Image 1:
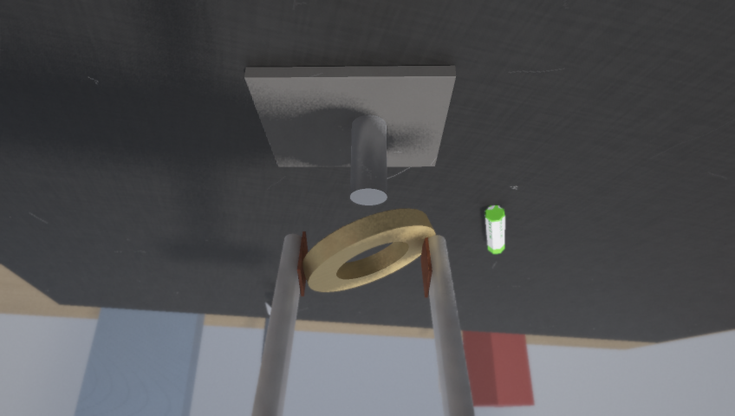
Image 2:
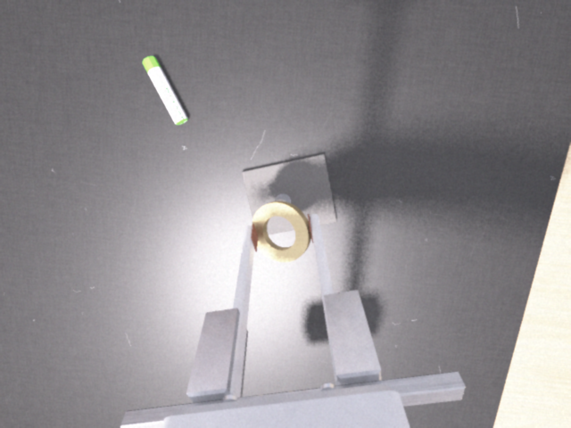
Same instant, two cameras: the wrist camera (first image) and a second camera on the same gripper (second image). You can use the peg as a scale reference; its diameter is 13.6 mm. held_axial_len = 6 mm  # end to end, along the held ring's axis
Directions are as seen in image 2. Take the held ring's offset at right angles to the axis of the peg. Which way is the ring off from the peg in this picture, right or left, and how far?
Right, 3.1 mm
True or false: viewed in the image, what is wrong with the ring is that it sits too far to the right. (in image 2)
True
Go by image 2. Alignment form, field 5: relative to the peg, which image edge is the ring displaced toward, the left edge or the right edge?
Right edge
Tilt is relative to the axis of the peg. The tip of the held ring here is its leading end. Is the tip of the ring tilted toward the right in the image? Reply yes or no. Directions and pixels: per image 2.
yes
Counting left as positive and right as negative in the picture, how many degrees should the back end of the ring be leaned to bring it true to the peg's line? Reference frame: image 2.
-21°
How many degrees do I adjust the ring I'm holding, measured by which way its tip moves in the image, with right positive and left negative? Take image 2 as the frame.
-21°
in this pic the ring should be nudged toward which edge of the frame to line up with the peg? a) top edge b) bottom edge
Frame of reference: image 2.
a
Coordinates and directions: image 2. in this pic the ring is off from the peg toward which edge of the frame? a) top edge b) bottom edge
b
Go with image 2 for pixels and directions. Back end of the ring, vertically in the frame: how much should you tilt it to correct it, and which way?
5°, up
